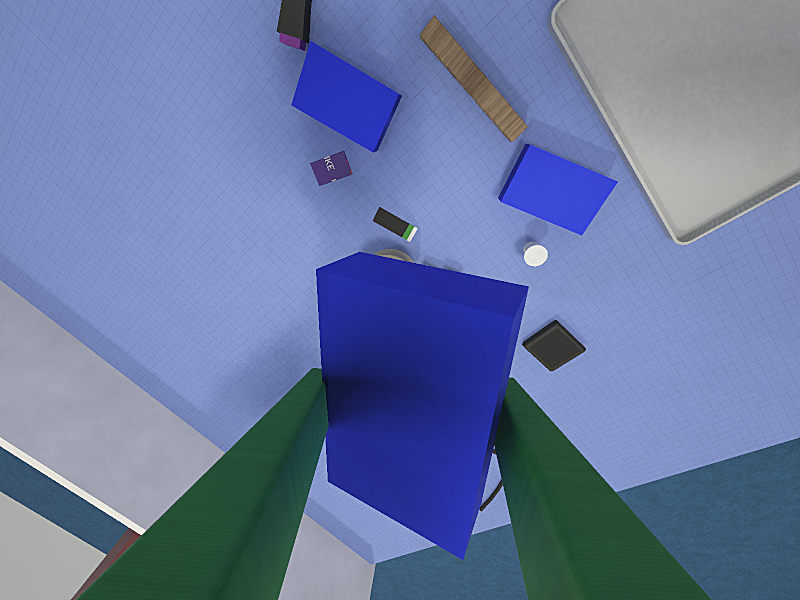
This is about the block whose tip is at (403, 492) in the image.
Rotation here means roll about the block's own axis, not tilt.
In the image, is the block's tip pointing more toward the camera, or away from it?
Away

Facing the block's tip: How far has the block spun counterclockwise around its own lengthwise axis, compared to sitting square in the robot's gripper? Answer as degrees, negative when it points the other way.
25

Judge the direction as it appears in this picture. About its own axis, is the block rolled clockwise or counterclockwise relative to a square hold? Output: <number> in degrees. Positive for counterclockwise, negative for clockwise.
-25
